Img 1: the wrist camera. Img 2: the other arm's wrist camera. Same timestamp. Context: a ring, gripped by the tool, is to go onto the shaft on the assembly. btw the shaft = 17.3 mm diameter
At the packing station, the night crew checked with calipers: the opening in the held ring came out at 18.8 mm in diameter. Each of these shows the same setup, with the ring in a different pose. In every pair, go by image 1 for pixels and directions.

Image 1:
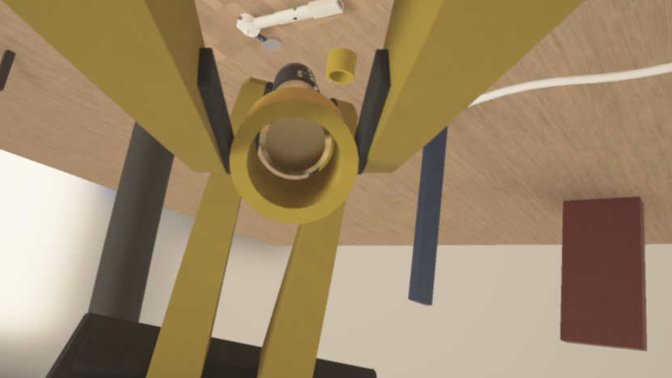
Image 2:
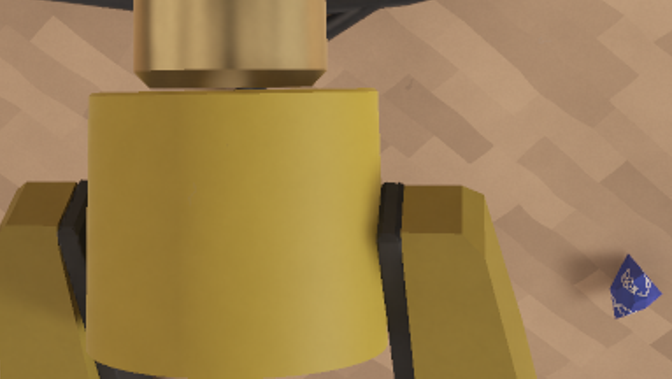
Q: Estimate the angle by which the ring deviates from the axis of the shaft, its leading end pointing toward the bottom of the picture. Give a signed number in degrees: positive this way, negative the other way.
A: 0

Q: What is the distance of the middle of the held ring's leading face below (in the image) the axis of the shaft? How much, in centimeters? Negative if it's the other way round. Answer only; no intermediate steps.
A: -0.04
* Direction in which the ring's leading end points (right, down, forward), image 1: [-0.02, -0.33, 0.94]

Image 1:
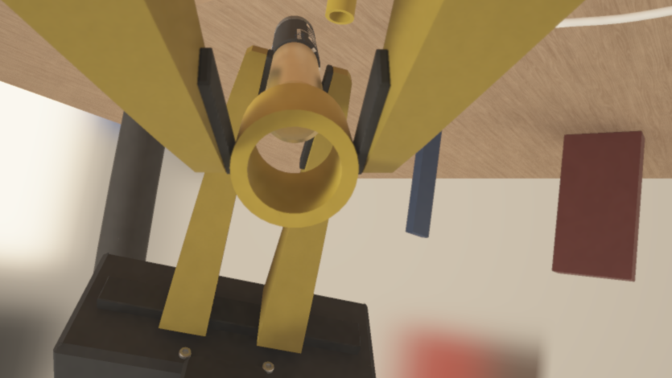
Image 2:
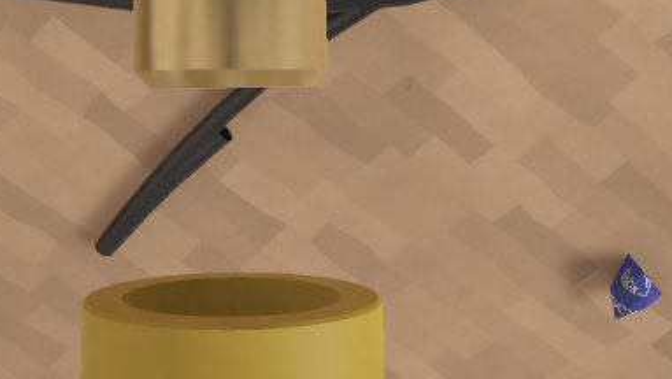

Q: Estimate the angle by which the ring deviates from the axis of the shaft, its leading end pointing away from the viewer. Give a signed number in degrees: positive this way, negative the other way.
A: 0

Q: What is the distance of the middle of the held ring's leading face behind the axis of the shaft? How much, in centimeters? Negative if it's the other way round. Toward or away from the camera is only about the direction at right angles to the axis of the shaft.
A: 0.00
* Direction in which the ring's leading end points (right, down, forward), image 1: [-0.03, -0.46, 0.89]

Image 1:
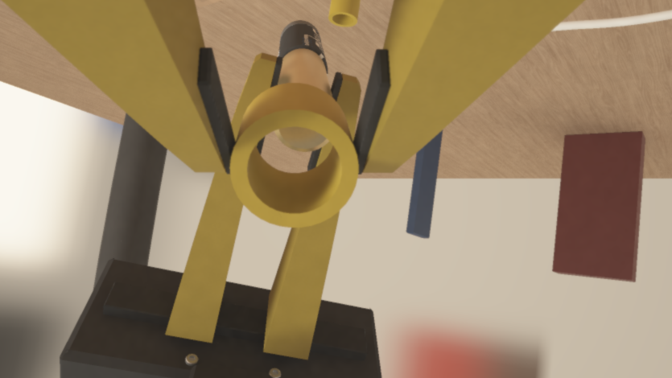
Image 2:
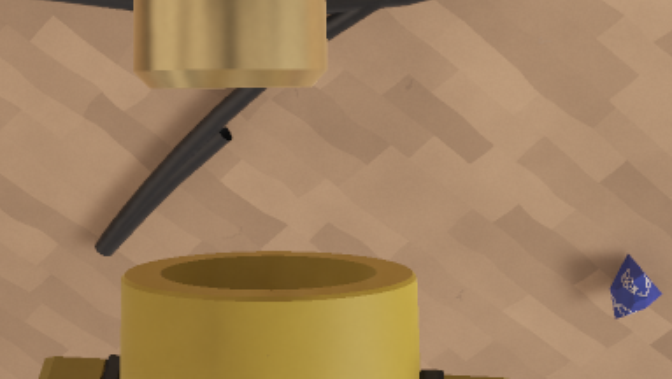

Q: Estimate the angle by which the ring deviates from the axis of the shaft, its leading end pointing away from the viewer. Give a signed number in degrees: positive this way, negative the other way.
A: 0

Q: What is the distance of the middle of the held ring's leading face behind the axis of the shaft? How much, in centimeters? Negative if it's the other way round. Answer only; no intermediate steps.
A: -0.20
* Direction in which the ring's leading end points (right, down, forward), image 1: [-0.03, -0.46, 0.89]
